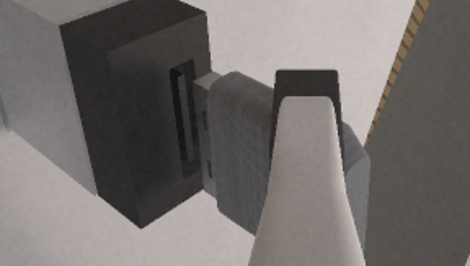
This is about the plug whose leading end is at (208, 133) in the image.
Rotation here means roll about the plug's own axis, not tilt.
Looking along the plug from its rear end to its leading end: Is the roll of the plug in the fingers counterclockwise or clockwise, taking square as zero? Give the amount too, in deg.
0°
